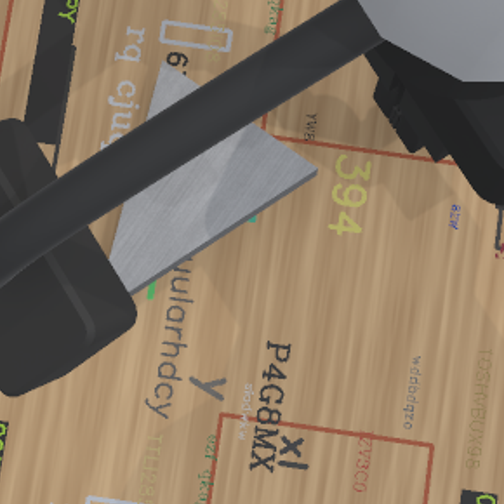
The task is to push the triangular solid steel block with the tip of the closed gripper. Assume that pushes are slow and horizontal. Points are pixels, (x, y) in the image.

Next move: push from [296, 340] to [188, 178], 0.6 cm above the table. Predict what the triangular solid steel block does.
It slides along with almost no turn.
